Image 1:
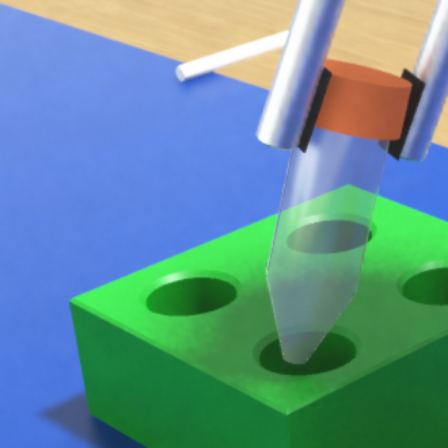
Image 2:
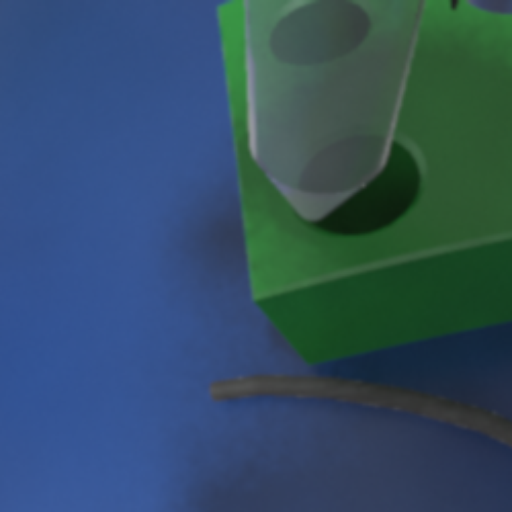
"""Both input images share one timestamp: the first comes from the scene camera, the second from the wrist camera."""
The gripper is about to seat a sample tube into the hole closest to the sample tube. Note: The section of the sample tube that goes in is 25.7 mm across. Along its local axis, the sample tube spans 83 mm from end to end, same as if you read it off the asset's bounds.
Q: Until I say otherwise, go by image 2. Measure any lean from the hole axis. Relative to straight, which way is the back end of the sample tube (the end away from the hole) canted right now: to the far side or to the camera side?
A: Camera side
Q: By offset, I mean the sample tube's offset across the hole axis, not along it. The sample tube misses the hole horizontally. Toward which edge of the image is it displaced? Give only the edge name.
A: left
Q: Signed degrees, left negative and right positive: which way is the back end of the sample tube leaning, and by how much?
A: +19°
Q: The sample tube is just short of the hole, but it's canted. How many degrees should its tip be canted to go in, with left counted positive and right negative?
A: -19°
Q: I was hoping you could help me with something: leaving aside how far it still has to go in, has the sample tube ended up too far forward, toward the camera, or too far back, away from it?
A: forward
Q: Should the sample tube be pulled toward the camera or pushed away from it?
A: pushed
